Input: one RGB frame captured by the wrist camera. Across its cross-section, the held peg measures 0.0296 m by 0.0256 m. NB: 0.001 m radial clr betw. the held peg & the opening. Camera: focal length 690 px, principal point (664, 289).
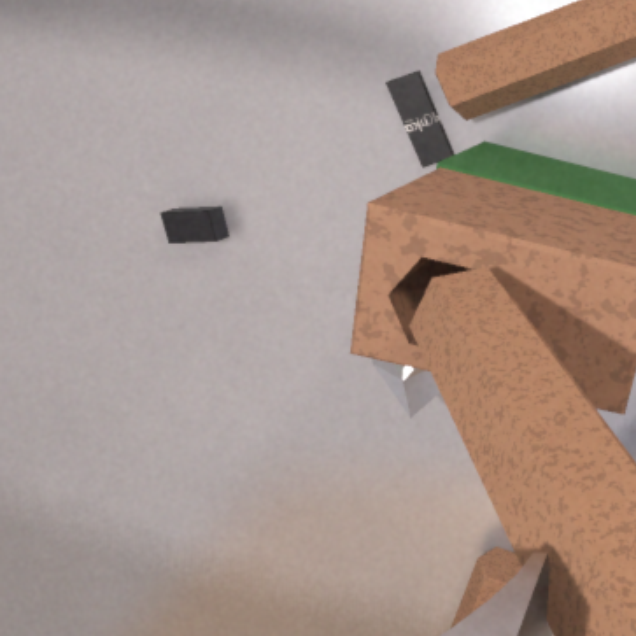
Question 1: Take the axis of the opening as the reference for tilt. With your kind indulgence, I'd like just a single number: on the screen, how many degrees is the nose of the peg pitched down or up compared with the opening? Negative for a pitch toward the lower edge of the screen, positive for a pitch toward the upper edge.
+11°
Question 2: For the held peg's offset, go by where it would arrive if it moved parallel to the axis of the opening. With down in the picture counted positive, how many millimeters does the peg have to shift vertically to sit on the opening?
2 mm
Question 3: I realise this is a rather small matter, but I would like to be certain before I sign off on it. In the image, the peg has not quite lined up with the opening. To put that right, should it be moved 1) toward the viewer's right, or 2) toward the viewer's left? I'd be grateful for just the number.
2
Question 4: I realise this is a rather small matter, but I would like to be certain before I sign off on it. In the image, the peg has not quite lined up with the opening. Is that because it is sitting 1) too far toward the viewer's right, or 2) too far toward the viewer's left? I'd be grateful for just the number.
1
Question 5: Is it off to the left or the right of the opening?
right
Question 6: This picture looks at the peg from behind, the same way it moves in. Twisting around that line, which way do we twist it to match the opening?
Clockwise.
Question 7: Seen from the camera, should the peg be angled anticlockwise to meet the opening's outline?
No
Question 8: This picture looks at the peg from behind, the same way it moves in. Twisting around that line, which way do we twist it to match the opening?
Clockwise.
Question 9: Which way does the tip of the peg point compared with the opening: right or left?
Left
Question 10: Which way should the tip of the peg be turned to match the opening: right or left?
Right
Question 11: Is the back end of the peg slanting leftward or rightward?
It slants rightward.
